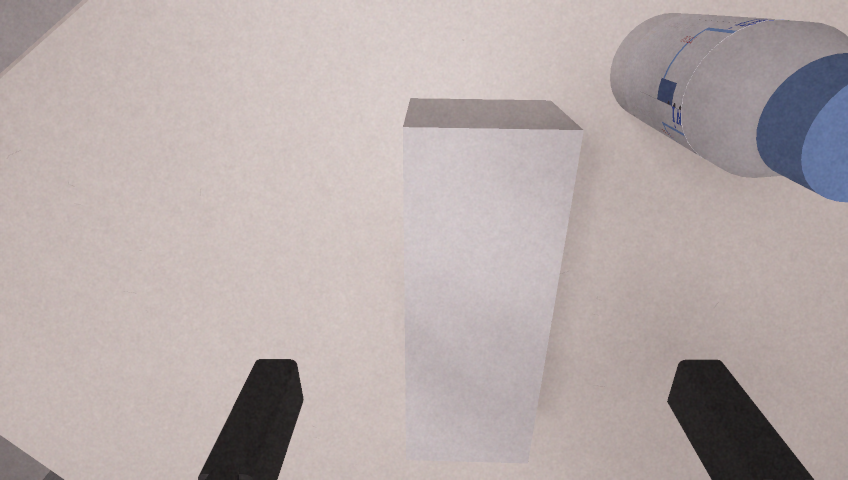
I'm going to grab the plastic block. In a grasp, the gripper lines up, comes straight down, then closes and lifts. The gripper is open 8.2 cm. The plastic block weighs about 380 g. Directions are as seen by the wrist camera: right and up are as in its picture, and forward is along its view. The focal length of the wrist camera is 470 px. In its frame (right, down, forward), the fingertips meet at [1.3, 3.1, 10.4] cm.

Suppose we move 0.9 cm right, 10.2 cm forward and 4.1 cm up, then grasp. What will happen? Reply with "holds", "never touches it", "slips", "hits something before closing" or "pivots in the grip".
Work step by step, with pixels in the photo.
Open fingertips: [380, 219] and [567, 218]
Their height above the table: 0.6 cm
Way in: clear.
The fingers overlap it by 4.1 cm from their tips.
Width at the pads: 5.6 cm
Once gripped, the pads press on it head-on.
Weight: about 380 g
Center of mass: [473, 293], 2.7 cm horizontally from the middle of where it's gripped
The pads can hold that.
Answer: holds

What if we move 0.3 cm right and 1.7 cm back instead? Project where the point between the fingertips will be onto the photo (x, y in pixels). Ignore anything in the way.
[514, 408]

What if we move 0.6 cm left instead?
[456, 380]
